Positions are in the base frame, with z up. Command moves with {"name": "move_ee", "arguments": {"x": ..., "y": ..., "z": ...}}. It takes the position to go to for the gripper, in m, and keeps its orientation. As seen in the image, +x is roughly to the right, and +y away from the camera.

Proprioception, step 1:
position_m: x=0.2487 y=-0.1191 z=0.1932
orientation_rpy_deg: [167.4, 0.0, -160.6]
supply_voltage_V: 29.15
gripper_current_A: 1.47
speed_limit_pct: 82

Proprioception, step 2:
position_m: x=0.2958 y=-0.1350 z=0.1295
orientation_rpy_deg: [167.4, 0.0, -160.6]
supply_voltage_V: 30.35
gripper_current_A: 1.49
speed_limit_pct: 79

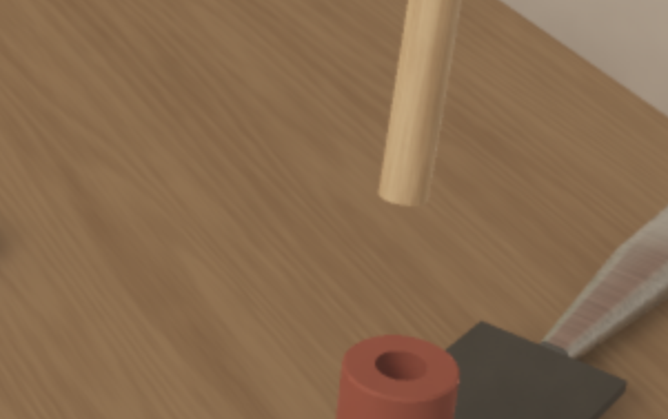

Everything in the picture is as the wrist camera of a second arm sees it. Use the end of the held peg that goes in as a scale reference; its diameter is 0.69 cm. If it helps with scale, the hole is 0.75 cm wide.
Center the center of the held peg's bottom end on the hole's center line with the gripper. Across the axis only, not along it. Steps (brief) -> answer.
Now at x=0.2958 y=-0.1350 z=0.1295
Move by x=0.0020 y=-0.0059 z=0.0000
x: 0.2958 + 0.0020 = 0.2978
y: -0.1350 - 0.0059 = -0.1409
z: 0.1295 + 0.0000 = 0.1295
Answer: {"name": "move_ee", "arguments": {"x": 0.2978, "y": -0.1409, "z": 0.1295}}
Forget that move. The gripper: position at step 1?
x=0.2487 y=-0.1191 z=0.1932
